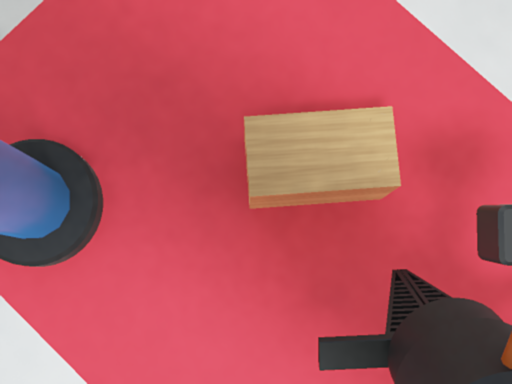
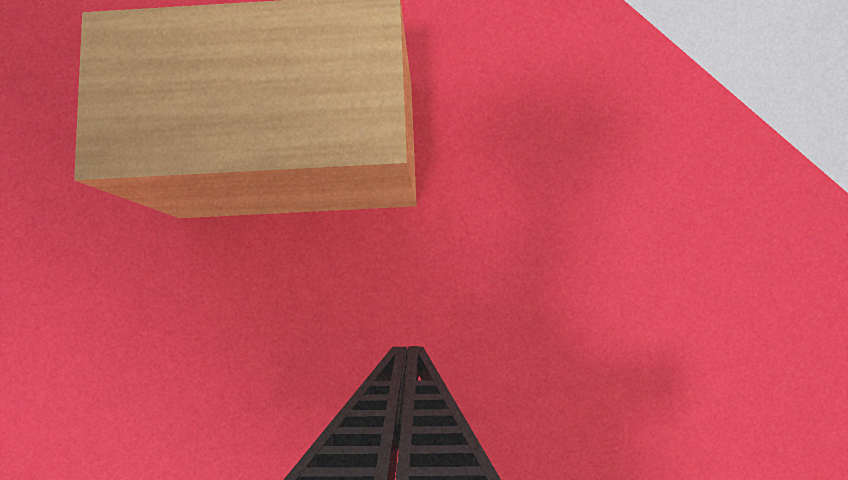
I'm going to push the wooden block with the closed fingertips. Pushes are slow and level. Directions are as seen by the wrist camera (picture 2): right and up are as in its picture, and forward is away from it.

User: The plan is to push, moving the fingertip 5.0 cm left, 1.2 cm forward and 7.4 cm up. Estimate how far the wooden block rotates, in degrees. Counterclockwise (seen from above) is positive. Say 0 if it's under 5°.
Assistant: 0

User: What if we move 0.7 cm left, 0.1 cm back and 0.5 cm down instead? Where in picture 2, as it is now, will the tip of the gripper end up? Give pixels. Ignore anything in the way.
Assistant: [383, 373]

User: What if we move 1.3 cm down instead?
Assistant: [408, 399]
